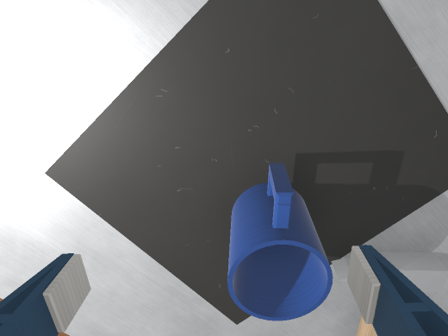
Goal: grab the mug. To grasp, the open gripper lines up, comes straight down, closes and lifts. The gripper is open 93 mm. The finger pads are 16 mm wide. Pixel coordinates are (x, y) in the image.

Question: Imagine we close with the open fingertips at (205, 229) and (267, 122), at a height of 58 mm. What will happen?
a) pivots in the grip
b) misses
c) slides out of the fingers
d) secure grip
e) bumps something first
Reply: b
